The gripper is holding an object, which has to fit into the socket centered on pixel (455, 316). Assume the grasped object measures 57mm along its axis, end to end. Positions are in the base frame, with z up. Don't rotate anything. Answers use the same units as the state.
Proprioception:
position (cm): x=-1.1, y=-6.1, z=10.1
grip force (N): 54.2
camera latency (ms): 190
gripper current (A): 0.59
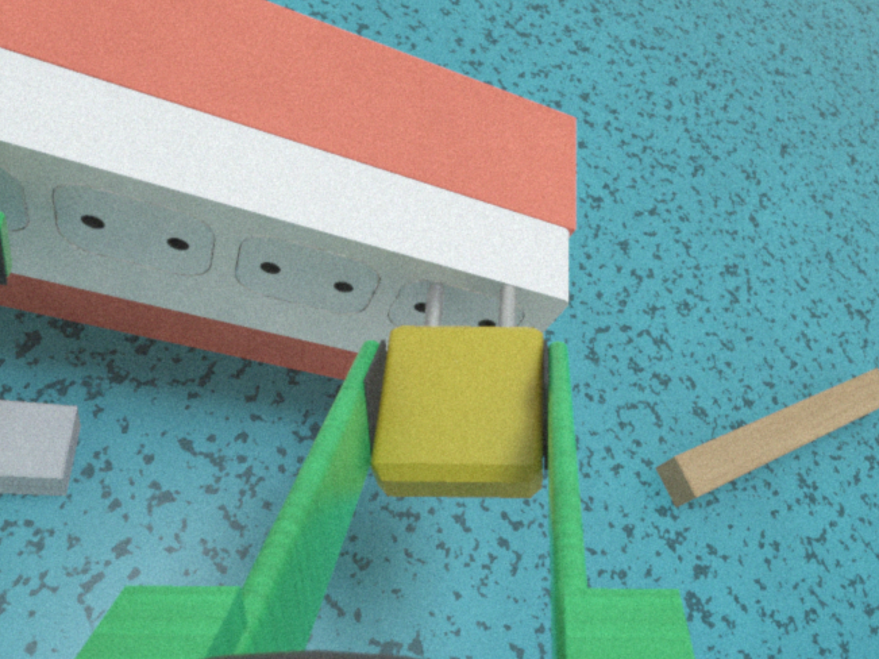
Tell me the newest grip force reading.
54.2 N
